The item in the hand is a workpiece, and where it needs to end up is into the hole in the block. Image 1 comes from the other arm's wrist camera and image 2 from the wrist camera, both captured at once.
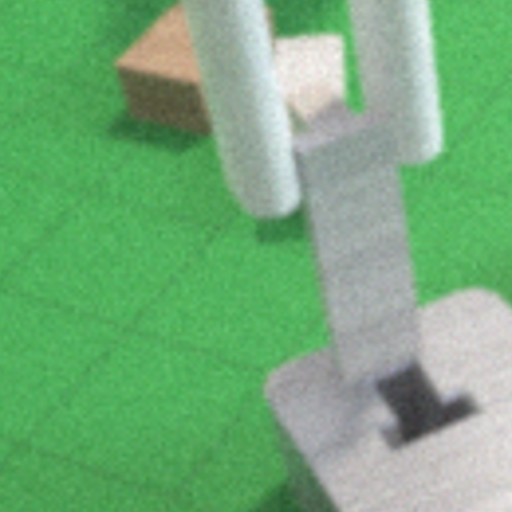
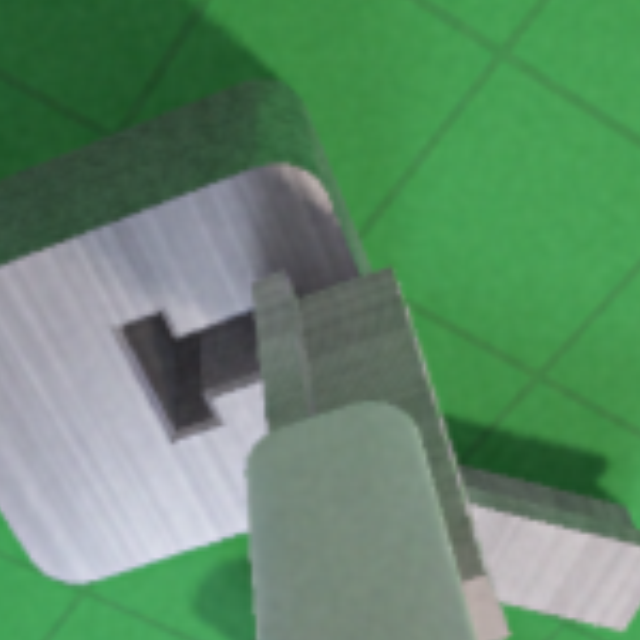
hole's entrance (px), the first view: (412, 399)
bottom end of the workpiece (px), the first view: (366, 343)
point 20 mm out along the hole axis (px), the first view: (400, 323)
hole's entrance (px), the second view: (211, 361)
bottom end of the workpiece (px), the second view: (337, 313)
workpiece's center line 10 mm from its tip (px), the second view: (346, 356)
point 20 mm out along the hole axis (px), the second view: (216, 456)
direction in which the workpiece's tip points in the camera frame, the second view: [0.00, -0.51, 0.86]
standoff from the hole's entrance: 1.0 mm
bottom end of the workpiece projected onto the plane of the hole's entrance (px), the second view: (336, 309)
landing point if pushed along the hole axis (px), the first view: (366, 347)
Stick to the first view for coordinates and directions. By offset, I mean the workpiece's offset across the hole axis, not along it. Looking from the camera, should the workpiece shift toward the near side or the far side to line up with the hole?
Near side
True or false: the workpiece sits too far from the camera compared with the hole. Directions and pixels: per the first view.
True
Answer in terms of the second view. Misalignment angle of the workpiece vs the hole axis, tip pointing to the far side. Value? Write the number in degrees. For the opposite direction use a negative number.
0
